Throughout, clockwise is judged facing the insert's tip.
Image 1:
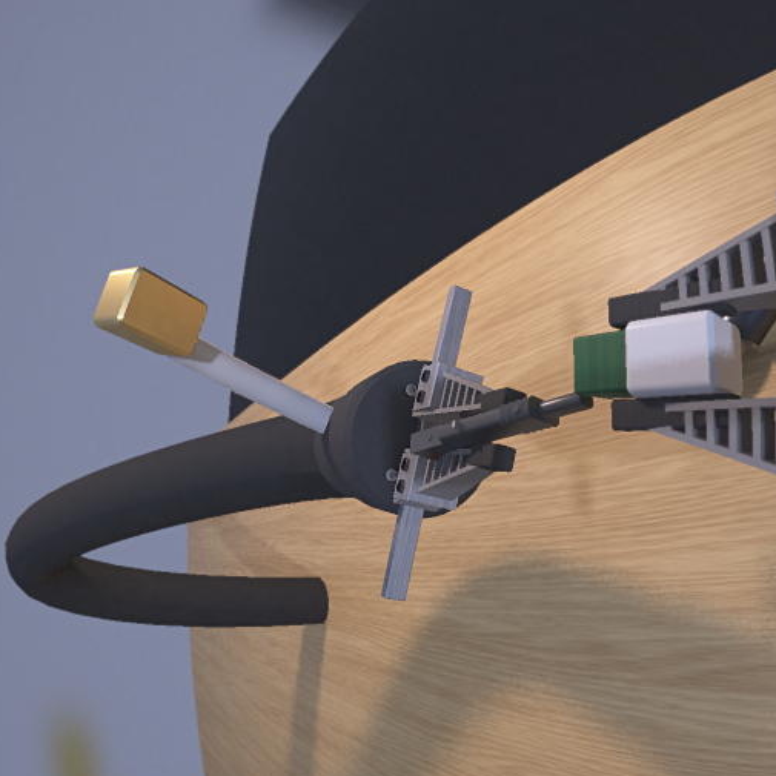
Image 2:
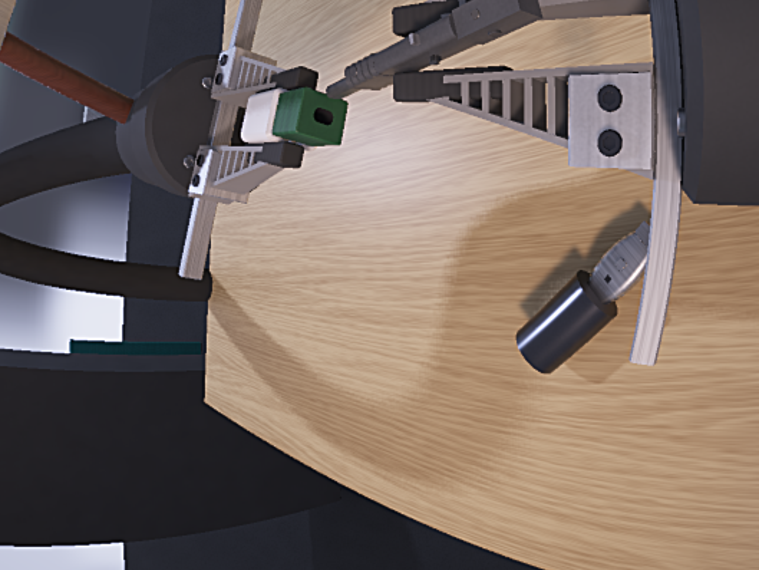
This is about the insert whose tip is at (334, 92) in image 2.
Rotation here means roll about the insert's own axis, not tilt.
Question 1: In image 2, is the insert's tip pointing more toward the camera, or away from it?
away
